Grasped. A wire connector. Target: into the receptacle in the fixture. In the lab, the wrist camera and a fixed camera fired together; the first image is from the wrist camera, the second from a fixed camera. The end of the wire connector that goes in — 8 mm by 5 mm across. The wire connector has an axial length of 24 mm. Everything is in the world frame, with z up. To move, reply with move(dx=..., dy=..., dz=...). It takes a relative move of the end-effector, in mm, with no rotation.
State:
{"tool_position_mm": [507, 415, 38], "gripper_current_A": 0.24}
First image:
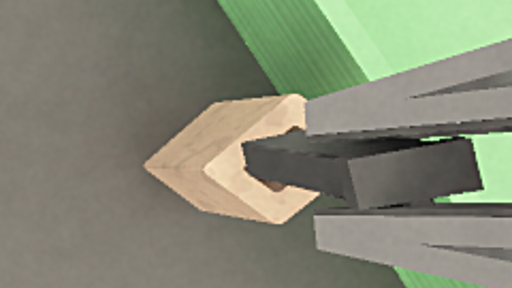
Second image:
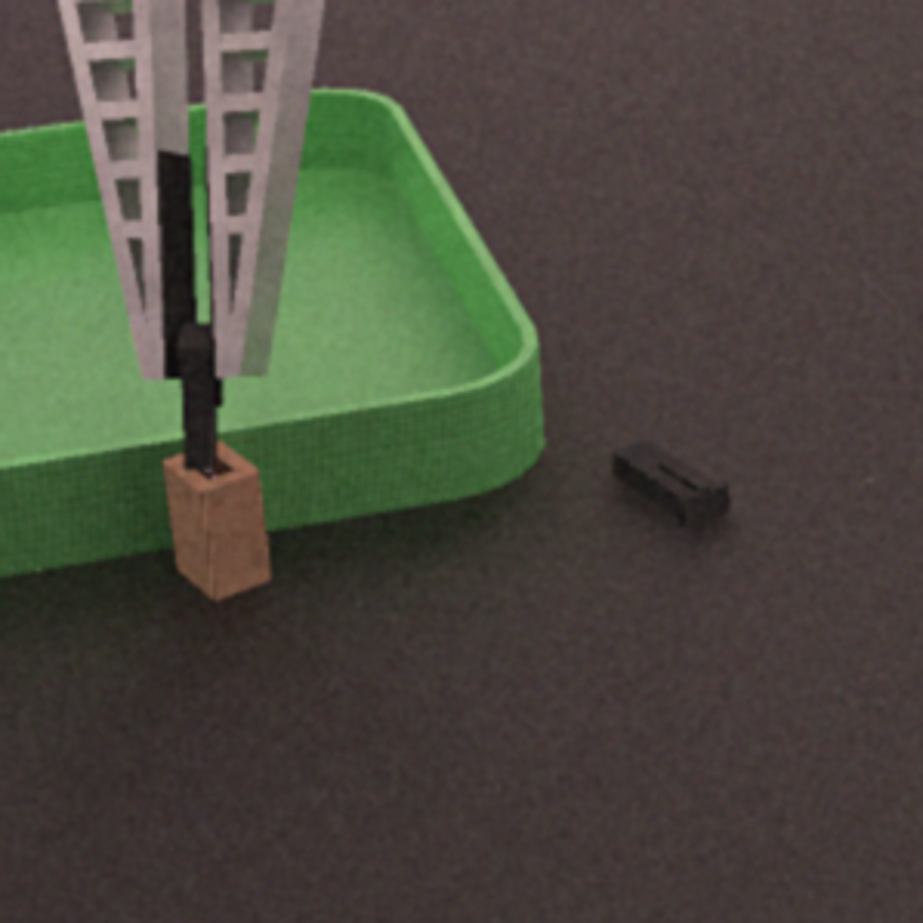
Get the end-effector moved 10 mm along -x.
move(dx=-10, dy=0, dz=0)
